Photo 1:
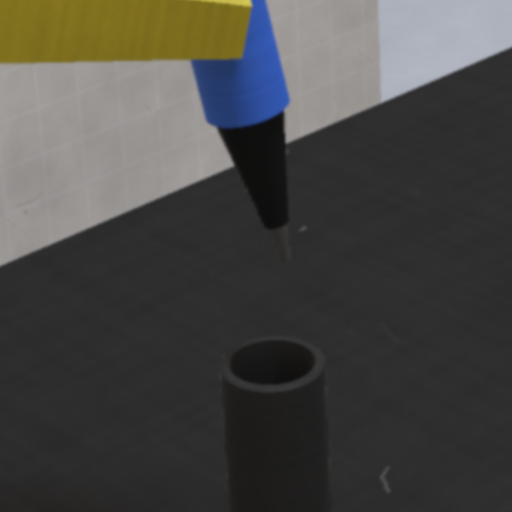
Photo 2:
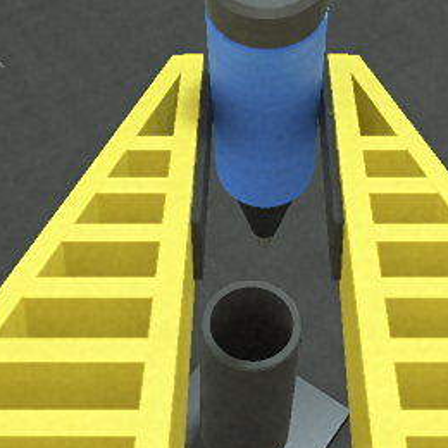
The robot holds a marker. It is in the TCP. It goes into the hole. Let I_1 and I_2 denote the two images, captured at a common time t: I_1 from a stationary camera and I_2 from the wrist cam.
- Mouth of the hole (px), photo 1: (272,362)
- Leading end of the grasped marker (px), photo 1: (285,260)
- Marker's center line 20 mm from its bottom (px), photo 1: (262,169)
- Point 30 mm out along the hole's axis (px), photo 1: (264,228)
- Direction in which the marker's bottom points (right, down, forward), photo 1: [0.22, 0.92, 0.33]
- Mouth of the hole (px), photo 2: (251,323)
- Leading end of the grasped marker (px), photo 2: (264,244)
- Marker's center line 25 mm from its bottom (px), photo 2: (264,185)
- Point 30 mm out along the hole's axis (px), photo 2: (257,241)
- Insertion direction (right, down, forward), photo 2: [-0.04, 0.68, 0.73]
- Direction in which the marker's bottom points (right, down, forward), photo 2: [0.00, 0.55, 0.83]
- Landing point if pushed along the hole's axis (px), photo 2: (259,307)
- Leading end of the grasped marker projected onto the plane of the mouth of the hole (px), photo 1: (291,364)
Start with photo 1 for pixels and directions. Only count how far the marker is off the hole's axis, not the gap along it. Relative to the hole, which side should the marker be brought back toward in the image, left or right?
Left
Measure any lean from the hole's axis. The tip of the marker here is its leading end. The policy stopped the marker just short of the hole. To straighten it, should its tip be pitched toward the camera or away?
Its tip should be pitched away from the camera.
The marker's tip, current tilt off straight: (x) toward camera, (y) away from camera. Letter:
x
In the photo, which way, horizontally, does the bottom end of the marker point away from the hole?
Right
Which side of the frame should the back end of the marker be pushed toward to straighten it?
Right
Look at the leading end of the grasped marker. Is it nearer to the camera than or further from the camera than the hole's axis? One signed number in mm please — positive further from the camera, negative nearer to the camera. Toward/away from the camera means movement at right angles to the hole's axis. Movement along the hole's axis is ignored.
-1.3
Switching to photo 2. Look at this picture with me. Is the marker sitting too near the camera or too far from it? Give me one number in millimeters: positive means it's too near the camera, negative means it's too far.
-3.8 mm
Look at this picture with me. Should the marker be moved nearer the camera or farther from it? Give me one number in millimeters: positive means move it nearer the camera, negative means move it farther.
+3.8 mm
